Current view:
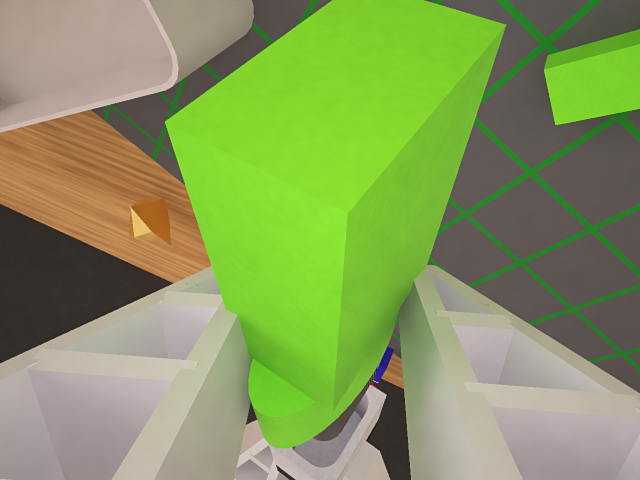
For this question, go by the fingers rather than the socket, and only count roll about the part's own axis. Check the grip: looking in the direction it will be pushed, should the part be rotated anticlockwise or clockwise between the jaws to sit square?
It should be rotated anticlockwise between the jaws.
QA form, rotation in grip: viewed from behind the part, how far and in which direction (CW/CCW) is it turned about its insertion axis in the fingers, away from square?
30° CW
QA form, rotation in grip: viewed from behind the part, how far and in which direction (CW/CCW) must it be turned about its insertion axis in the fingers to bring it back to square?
30° CCW
